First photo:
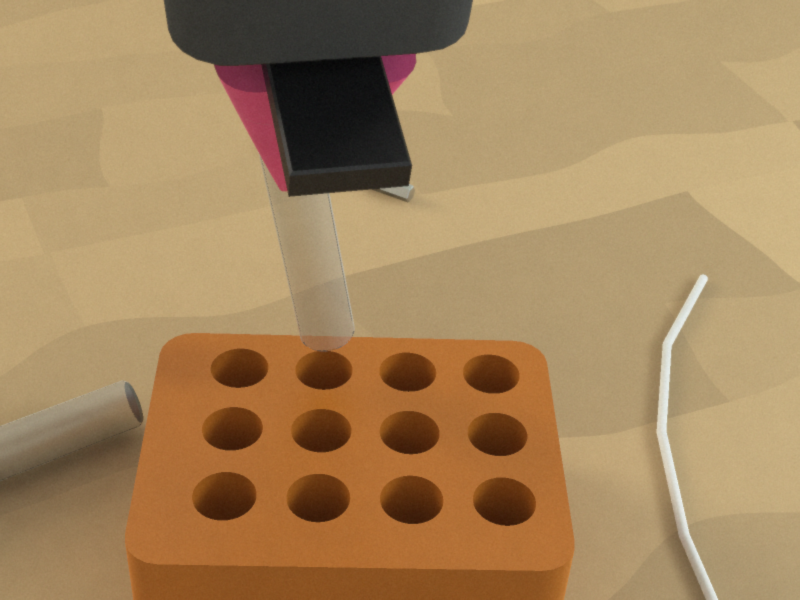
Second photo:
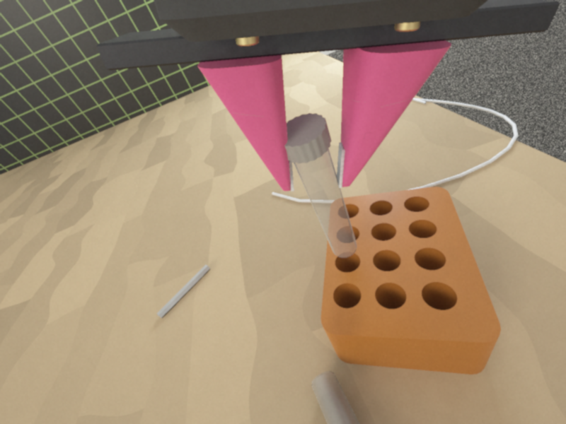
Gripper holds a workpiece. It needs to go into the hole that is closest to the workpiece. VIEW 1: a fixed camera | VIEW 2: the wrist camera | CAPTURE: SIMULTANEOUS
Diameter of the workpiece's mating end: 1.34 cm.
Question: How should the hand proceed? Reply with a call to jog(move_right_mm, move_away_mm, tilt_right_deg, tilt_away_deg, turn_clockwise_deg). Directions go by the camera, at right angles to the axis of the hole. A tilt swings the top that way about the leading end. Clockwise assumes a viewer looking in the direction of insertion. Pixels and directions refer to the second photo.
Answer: jog(-0.6, -0.8, 3, 9, 0)
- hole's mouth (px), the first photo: (323, 369)
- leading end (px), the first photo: (327, 334)
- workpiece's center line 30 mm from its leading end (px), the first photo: (307, 235)
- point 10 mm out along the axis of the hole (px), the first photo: (324, 339)
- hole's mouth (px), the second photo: (347, 261)
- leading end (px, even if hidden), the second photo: (344, 247)
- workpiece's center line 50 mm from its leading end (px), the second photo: (322, 186)
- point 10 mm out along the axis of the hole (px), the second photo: (344, 250)
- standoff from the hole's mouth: 12.0 mm
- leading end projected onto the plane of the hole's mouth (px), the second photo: (348, 260)
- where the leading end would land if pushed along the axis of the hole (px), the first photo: (327, 370)
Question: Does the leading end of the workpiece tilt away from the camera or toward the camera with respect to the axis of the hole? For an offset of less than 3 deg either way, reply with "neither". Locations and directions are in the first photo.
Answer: neither
